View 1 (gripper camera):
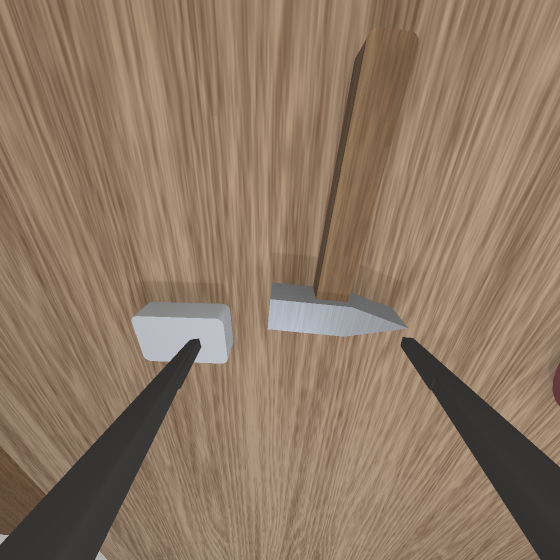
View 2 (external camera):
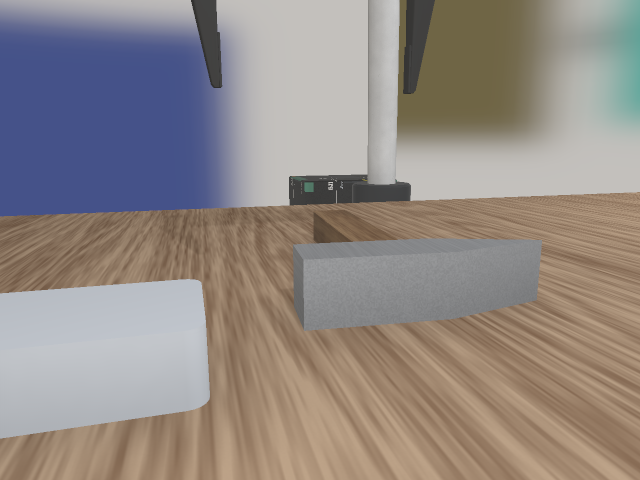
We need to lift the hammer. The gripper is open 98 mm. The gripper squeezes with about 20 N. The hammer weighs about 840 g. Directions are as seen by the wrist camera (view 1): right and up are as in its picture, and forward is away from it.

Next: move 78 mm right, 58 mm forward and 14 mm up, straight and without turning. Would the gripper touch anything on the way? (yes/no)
no
